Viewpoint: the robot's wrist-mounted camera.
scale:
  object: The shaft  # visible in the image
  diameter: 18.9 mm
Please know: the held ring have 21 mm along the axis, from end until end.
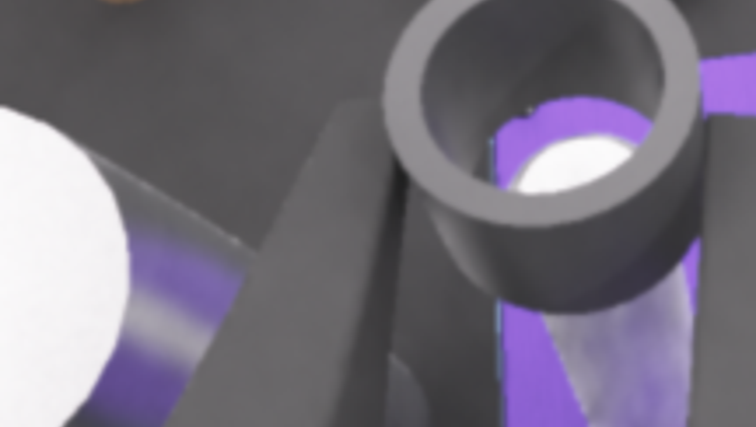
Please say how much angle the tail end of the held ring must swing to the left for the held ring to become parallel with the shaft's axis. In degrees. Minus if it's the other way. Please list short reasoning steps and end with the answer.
Leading end at x=574, y=189
20 mm back along its center line: x=543, y=87
If it were straight, that would be at x=540, y=79
The difference has a component of 1.2 px to the right
At about 11.45 px/mm, that's 1.2 / 11.45 = 0.1 mm
Its tail end leans asin(0.1 / 20) = 0° that way
So: 0

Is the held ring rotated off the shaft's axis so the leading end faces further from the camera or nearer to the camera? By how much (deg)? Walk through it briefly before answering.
Leading end at x=574, y=189
20 mm back along its center line: x=543, y=87
If it were straight, that would be at x=540, y=79
The difference has a component of 8.3 px nearer to the camera
At about 9.37 px/mm, that's 8.3 / 9.37 = 0.9 mm
Its tail end leans asin(0.9 / 20) = 3° that way, so its leading end points further from the camera
So: 3 degrees further

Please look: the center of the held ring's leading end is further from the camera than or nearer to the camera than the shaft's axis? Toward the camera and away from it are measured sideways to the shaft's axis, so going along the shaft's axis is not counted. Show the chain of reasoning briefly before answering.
Leading end at x=574, y=189, shaft at x=584, y=196
Gap along the axis ≈ 12.1 mm
Pushed straight on, it lands at x=591, y=243
Its miss has a component of 46.3 px nearer to the camera
Scale that way ≈ 7.92 px/mm
Offset = 46.3 / 7.92 = 5.8 mm
So: nearer

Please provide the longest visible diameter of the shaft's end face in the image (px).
134

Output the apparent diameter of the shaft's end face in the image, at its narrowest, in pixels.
115

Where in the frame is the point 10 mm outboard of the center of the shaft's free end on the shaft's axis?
x=570, y=150

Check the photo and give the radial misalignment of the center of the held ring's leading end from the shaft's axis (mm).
5.9
